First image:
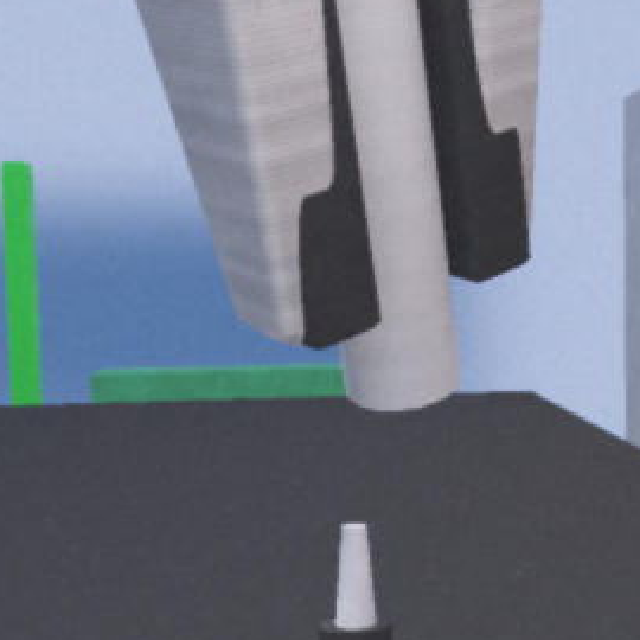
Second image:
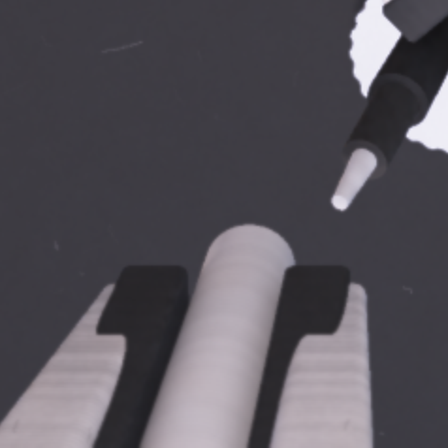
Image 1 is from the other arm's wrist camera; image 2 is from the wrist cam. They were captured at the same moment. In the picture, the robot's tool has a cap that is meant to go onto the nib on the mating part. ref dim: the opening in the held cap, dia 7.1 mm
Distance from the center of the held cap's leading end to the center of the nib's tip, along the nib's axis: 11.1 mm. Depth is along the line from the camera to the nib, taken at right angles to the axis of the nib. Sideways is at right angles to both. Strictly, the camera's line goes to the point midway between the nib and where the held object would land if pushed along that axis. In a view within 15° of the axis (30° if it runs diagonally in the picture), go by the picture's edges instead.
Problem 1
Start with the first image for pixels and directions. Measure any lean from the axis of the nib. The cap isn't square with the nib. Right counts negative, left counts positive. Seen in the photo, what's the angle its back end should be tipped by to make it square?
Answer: -7°
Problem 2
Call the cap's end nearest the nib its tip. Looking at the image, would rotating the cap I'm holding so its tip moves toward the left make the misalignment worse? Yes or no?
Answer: No
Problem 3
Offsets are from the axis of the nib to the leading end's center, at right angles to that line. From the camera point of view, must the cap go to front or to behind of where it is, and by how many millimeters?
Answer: To front, 5 mm
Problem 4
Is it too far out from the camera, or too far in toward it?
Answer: Too far out from the camera, 5 mm.
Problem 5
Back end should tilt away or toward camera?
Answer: away
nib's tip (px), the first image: [354, 525]
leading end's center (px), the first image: [404, 387]
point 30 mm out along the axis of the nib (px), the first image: [347, 161]
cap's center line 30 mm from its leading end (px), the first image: [356, 37]
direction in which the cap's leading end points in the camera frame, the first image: [0.07, 0.90, 0.43]
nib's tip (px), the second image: [339, 202]
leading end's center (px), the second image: [250, 264]
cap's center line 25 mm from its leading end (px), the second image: [208, 417]
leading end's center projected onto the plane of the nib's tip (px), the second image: [291, 199]
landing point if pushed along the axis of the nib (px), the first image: [406, 515]
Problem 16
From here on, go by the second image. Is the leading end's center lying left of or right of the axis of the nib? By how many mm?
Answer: left, 5 mm
